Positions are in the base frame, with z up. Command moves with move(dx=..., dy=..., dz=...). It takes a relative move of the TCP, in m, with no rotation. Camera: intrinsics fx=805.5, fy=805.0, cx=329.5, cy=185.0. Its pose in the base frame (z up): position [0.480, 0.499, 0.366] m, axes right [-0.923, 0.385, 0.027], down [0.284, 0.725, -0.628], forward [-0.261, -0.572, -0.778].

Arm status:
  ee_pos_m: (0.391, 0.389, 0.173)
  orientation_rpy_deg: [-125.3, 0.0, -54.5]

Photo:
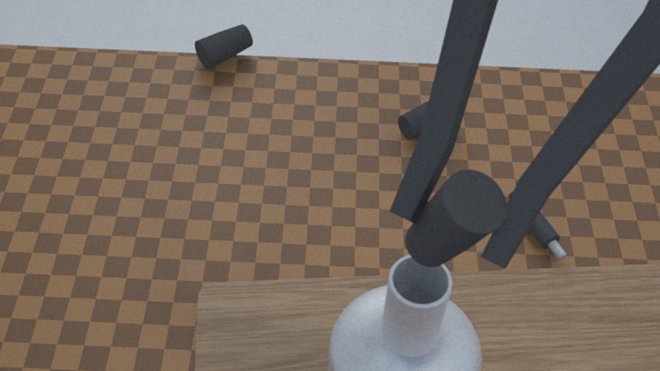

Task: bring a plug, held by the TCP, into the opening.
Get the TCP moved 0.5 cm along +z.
move(dx=0.000, dy=0.000, dz=0.005)

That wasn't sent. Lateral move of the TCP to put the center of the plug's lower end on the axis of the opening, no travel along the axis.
move(dx=0.000, dy=0.000, dz=0.000)
